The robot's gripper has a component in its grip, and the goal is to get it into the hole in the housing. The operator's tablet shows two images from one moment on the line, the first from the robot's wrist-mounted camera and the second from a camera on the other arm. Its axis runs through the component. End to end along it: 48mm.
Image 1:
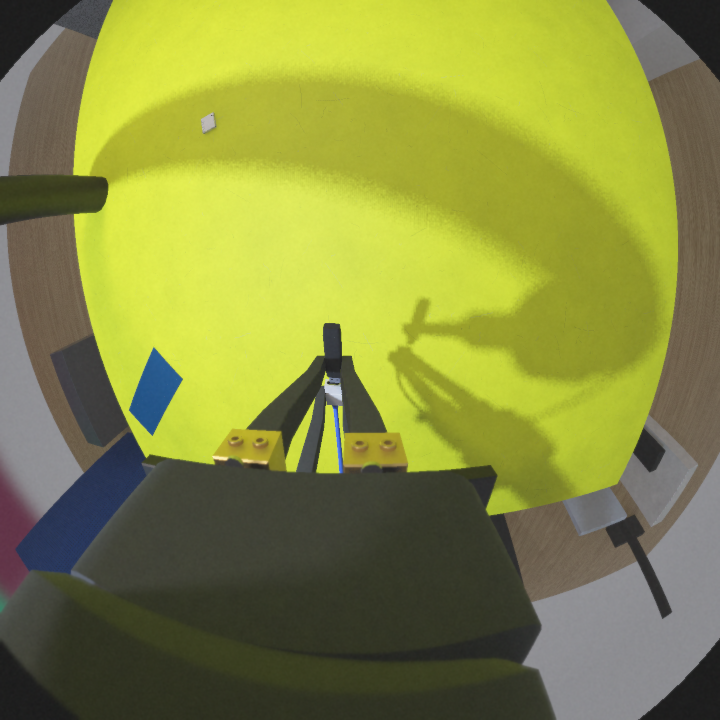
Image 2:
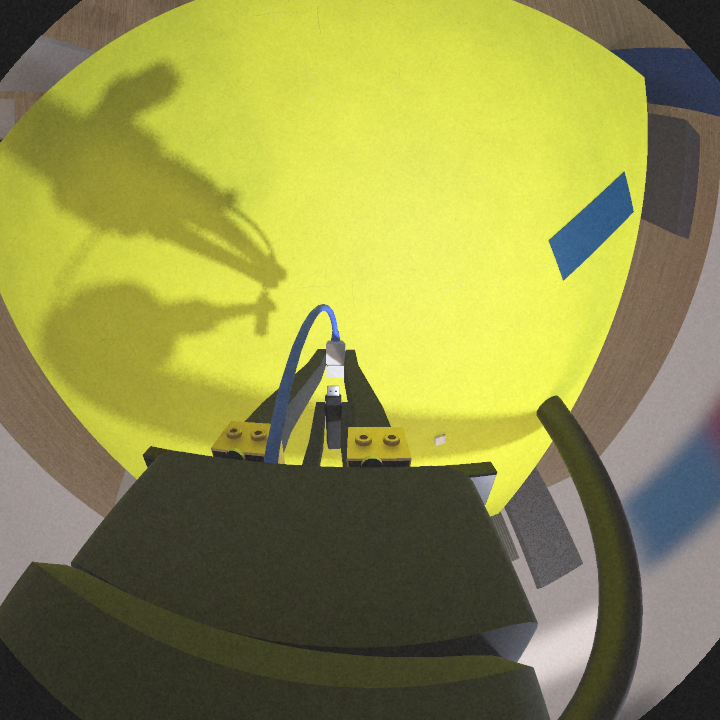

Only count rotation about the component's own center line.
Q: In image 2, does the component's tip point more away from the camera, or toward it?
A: toward

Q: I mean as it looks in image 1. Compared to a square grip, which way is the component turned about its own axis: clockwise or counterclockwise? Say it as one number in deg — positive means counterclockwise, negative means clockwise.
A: -6
